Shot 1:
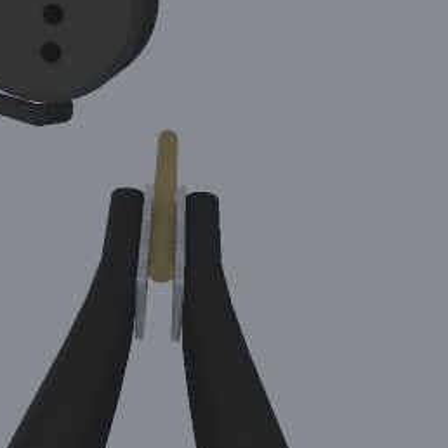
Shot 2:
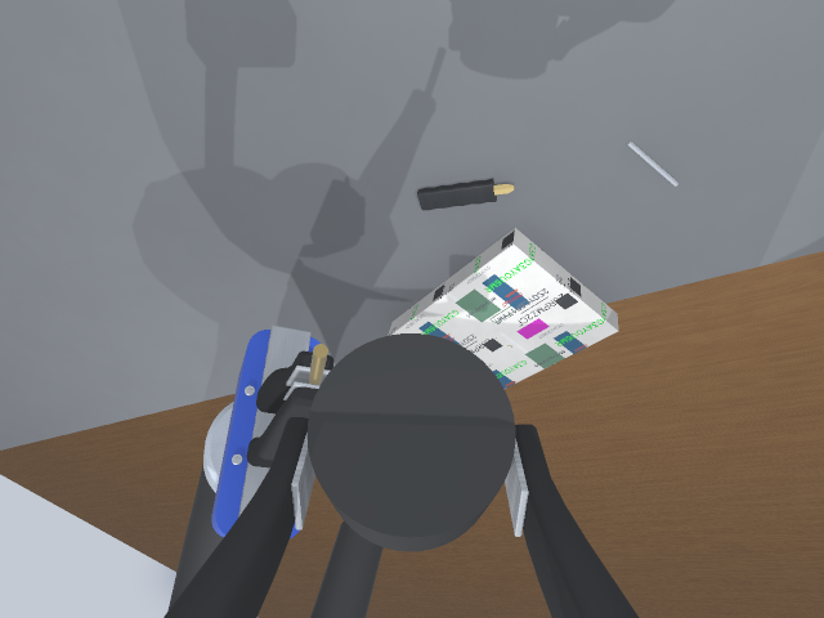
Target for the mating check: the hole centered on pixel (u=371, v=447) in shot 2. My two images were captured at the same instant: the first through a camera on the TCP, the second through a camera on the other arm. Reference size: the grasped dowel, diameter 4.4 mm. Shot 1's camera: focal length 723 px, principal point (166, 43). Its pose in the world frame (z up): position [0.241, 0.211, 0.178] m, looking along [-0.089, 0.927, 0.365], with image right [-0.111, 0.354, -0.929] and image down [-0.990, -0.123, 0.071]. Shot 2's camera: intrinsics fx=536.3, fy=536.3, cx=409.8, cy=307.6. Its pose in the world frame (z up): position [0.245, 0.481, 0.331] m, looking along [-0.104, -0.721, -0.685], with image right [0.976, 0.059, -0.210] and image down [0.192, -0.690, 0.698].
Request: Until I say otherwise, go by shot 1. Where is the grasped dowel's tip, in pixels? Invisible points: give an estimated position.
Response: (168, 139)
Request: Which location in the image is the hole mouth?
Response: (50, 52)
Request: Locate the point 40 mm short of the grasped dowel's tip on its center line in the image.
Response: (162, 242)
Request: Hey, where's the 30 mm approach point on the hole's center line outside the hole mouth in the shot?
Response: (5, 71)
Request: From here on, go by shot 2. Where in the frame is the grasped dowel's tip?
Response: (320, 350)
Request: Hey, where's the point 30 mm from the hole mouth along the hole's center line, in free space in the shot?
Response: (376, 473)
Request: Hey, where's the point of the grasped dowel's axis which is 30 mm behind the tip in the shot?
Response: (315, 378)
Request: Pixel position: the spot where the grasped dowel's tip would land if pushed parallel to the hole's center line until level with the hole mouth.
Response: (320, 349)
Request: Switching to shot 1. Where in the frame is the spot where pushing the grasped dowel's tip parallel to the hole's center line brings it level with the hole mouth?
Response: (168, 138)
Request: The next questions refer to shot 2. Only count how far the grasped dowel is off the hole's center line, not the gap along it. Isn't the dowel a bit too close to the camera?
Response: No
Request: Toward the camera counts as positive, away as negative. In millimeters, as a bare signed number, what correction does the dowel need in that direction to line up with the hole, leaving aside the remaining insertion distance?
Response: 32
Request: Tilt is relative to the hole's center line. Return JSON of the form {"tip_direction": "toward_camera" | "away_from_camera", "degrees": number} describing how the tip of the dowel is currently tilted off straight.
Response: {"tip_direction": "toward_camera", "degrees": 10}
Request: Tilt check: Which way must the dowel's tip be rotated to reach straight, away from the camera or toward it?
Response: The tip must be rotated 10° away from the camera.
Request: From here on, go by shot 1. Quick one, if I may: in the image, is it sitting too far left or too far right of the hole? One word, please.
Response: right
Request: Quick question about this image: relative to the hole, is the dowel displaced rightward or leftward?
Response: It's displaced rightward.
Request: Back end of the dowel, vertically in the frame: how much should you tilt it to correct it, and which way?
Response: 12°, up
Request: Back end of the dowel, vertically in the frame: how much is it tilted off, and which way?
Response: 12°, down
